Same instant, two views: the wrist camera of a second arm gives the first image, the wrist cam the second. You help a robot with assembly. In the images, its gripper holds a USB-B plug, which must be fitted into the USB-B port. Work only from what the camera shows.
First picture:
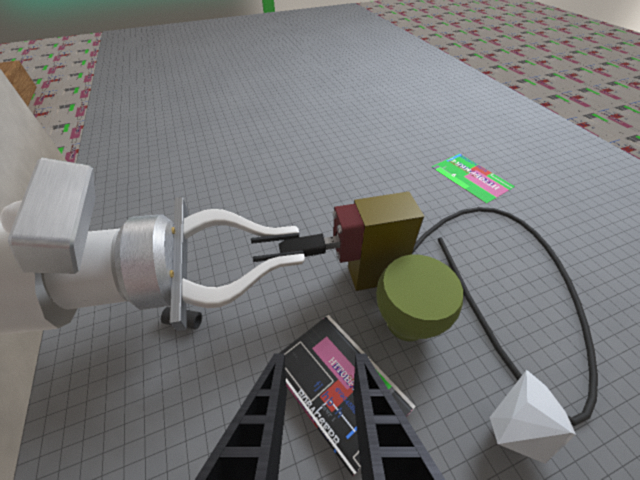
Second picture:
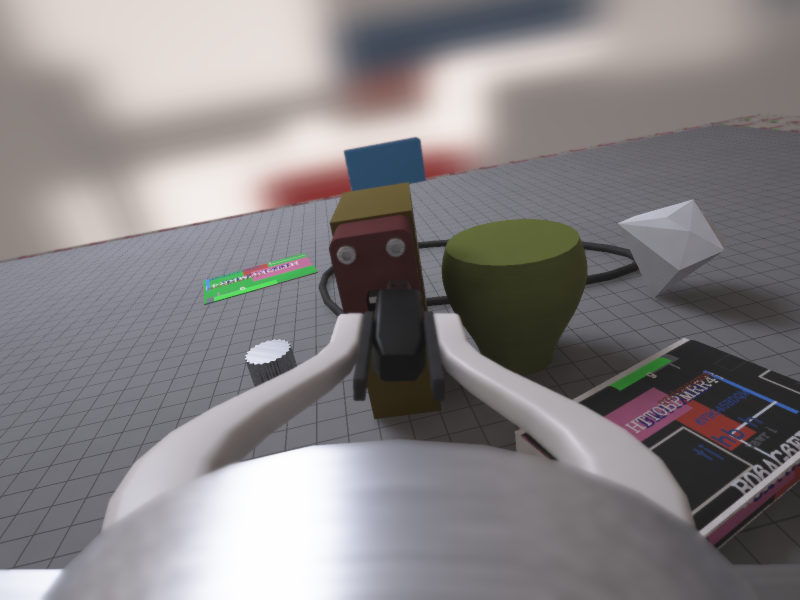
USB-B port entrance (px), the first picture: [337, 236]
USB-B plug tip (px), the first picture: [339, 240]
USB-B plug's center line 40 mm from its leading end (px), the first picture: [288, 249]
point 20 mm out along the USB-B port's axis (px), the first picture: [312, 240]
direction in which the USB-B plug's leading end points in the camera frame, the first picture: [0.98, -0.16, 0.13]
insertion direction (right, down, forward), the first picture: [0.98, -0.16, 0.13]
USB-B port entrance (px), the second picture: [378, 300]
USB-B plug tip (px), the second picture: [398, 288]
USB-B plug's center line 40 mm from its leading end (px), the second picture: [398, 353]
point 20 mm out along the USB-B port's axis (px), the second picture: [376, 329]
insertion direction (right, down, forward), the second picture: [-0.01, -0.43, 0.90]
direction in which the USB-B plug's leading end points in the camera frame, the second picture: [-0.01, -0.43, 0.90]
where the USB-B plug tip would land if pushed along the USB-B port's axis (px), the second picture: [398, 288]
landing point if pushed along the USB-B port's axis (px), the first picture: [339, 240]
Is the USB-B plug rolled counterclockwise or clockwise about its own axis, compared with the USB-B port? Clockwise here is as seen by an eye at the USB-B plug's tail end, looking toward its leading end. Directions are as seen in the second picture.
clockwise
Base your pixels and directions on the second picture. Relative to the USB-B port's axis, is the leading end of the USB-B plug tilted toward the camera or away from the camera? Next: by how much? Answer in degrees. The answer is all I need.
0°
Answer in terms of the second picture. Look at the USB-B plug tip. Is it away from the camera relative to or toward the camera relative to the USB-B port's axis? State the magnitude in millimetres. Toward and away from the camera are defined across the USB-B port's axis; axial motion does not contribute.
toward, 5 mm
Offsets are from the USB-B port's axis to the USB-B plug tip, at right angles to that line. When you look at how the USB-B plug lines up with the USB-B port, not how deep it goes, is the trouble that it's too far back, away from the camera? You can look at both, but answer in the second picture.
No
